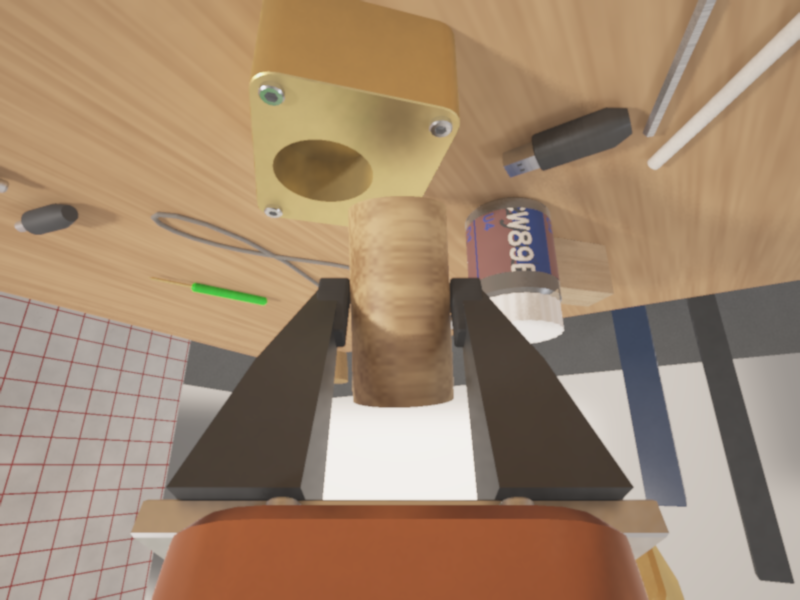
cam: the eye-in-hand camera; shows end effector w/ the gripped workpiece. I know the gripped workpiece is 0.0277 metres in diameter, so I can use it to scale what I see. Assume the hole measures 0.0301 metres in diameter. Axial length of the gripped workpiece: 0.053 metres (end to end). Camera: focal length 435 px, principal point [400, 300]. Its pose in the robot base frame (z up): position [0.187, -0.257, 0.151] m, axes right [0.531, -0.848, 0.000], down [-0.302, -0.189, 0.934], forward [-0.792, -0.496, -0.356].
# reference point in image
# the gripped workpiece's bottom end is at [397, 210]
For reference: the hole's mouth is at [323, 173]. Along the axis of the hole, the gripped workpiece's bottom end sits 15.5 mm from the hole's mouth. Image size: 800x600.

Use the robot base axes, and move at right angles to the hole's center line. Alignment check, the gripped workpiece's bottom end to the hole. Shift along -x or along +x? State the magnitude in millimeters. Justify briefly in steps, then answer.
Move right ≈ -21.9 mm, along [0.43, -0.90, 0.00]
Move farther from the camera ≈ 6.4 mm, along [-0.90, -0.43, 0.00]
x: -21.9 × 0.43 + 6.4 × -0.9 = -15.2 mm
Answer: 15.2 mm -x
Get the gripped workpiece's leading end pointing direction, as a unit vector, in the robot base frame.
[0.23, 0.18, -0.96]
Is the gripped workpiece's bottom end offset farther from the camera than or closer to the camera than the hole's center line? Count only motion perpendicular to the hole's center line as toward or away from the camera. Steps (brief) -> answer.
Leading end at [397, 210], hole at [323, 173]
Gap along the axis ≈ 15.5 mm
Pushed straight in, it lands at [397, 165]
Its miss has a component of 13.4 px closer to the camera
Scale that way ≈ 2.1 px/mm
Offset = 13.4 / 2.1 = 6.4 mm
Answer: Closer
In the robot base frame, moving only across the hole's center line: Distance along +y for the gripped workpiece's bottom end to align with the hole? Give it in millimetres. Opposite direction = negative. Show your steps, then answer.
Move right ≈ -21.9 mm, along [0.43, -0.90, 0.00]
Move farther from the camera ≈ 6.4 mm, along [-0.90, -0.43, 0.00]
y: -21.9 × -0.9 + 6.4 × -0.43 = 17.0 mm
Answer: +17.0
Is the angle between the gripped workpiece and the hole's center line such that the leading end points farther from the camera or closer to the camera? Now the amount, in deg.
17 deg closer
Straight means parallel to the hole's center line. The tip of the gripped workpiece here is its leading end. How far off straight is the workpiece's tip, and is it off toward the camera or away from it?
17°, toward the camera
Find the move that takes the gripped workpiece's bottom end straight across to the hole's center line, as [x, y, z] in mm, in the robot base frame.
[-15.3, 17.0, 0.0]
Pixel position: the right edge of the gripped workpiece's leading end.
[445, 210]
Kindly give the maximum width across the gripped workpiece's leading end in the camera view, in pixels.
98
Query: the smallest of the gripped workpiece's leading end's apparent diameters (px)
27
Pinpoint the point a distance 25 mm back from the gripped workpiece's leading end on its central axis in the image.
[400, 298]
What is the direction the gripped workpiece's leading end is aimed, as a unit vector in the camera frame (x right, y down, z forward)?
[-0.03, -1.00, 0.07]
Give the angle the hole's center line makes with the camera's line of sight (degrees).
54
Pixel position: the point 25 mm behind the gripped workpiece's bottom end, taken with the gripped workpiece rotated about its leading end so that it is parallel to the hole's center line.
[397, 292]
